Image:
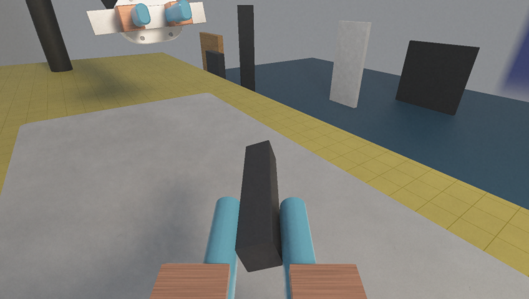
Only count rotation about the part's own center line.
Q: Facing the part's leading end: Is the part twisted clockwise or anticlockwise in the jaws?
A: Clockwise
